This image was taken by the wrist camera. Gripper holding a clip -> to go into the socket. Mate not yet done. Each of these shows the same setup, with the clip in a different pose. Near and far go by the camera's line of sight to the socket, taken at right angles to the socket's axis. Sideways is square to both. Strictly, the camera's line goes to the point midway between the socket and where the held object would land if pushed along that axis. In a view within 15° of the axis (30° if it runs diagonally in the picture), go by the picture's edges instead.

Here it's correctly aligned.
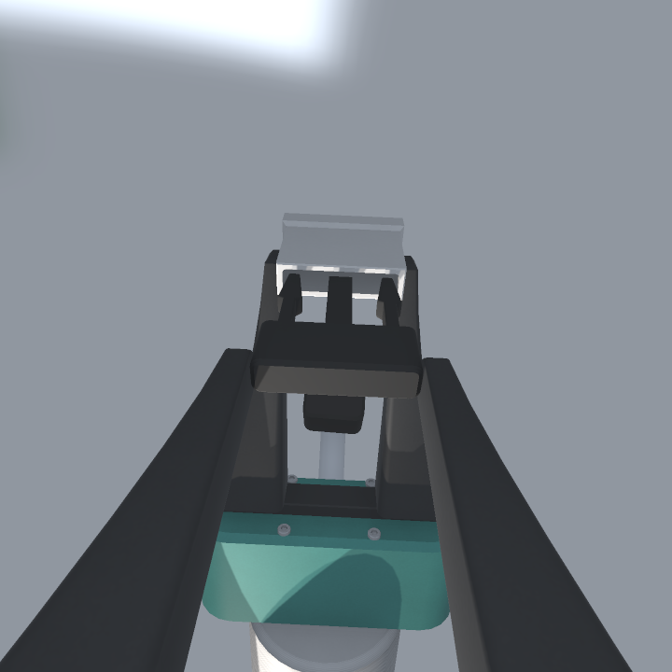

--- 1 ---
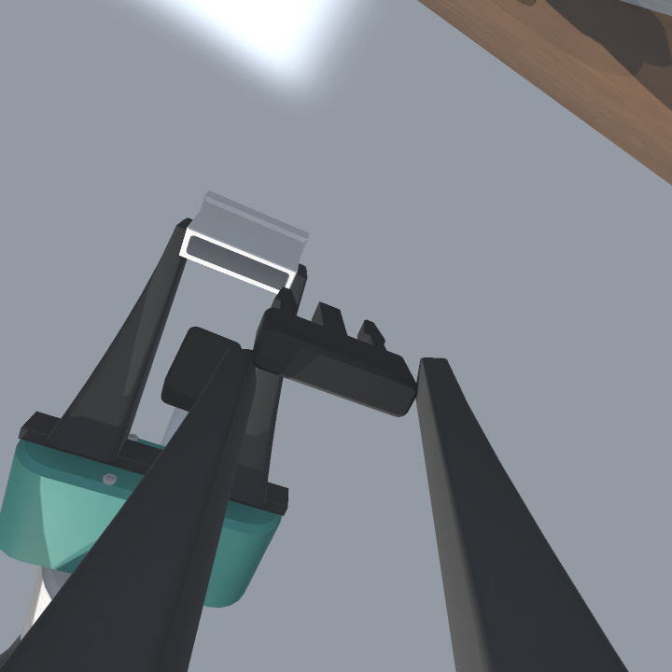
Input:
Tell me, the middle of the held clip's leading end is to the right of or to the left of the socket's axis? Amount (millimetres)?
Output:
28 mm right

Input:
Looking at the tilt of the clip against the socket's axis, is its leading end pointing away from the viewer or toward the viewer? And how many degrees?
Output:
11.4 deg away

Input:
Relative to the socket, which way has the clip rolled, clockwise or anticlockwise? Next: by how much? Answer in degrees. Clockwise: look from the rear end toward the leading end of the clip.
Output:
0.1 deg anticlockwise
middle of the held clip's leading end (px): (325, 314)
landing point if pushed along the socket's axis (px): (326, 282)

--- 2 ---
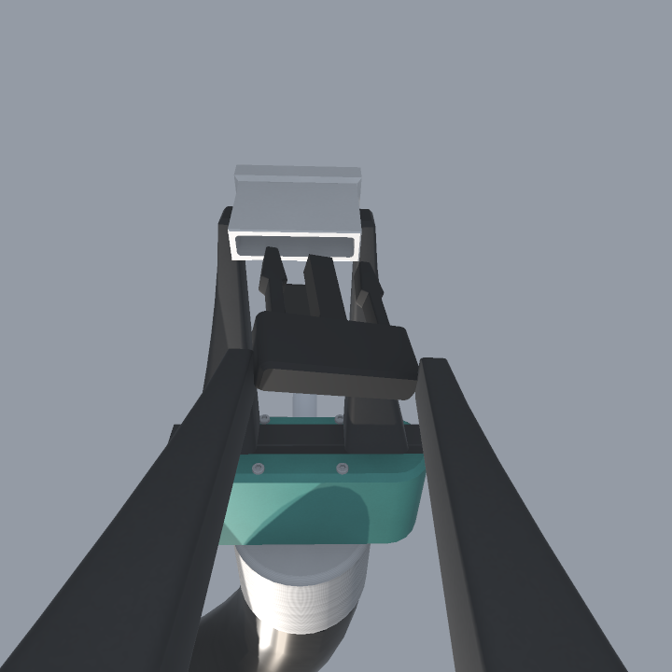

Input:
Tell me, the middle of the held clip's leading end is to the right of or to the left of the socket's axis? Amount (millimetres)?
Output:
6 mm right

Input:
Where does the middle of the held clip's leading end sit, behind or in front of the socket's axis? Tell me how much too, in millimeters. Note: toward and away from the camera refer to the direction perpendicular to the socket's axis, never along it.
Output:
0 mm

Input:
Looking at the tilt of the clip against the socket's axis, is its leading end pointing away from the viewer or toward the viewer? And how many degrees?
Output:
0.0 deg

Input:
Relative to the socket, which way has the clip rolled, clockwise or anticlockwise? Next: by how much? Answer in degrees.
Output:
15.0 deg clockwise
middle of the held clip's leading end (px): (317, 263)
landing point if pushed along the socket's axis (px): (317, 248)

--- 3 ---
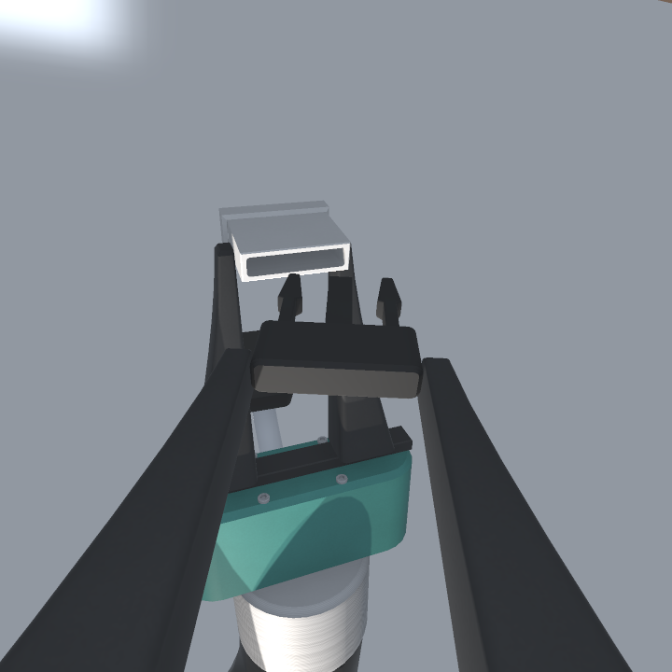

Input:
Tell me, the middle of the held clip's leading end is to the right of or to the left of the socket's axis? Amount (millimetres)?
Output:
7 mm right

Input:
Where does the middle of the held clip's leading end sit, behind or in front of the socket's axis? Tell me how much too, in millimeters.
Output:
2 mm in front

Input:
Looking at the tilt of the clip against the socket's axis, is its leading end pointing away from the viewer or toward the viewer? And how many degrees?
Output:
11.3 deg away

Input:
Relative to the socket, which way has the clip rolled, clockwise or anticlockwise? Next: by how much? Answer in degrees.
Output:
0.6 deg anticlockwise
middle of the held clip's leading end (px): (340, 285)
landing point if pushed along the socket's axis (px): (313, 245)

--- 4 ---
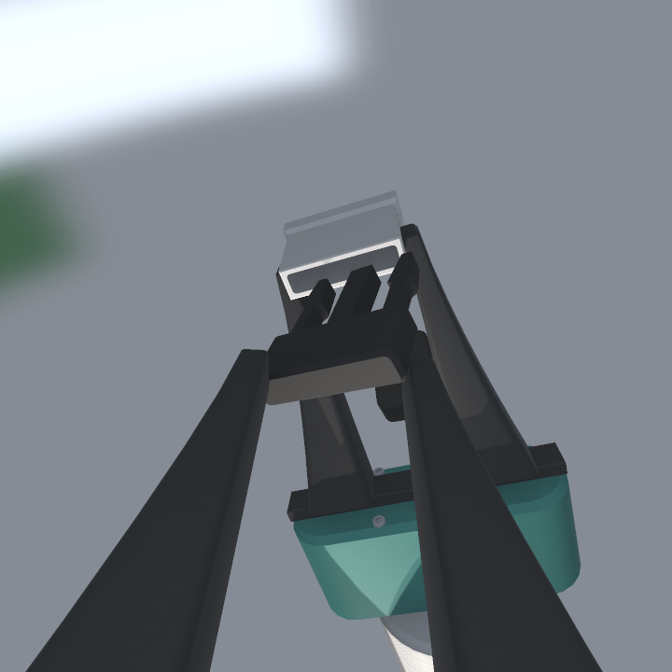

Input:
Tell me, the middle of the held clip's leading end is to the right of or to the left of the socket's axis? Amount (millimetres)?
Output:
7 mm right

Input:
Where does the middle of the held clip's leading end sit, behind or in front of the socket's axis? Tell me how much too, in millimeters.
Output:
2 mm in front

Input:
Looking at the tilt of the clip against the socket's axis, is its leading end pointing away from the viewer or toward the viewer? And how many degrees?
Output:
5.6 deg toward

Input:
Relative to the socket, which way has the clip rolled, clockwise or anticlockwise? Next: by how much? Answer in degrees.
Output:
9.7 deg anticlockwise
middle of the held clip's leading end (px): (366, 275)
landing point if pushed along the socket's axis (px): (366, 263)
